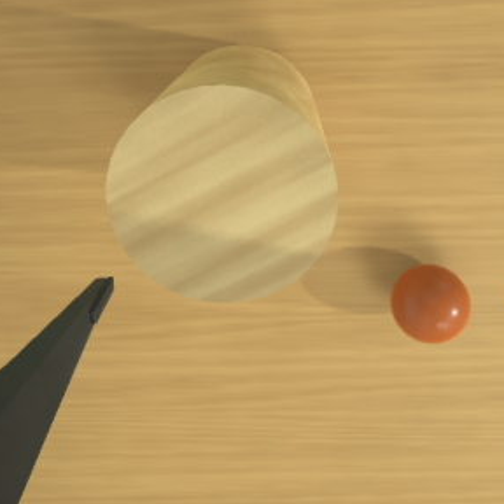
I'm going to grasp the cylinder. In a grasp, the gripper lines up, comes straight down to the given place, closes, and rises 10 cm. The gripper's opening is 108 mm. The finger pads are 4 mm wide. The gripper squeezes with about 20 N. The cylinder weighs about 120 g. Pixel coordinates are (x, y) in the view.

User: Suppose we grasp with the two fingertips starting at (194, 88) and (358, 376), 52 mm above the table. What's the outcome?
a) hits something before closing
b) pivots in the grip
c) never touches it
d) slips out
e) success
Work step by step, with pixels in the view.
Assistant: Way in: a finger hits the cylinder at (167, 116).
Answer: a
